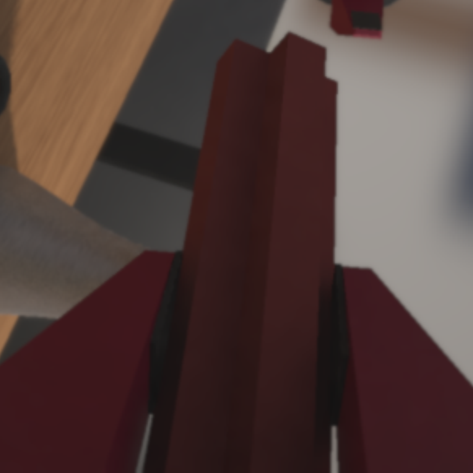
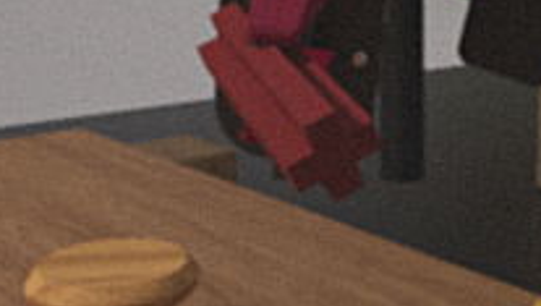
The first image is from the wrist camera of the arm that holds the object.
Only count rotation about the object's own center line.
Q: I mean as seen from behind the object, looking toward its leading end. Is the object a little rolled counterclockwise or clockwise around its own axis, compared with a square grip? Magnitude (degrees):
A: clockwise, 25.7 degrees
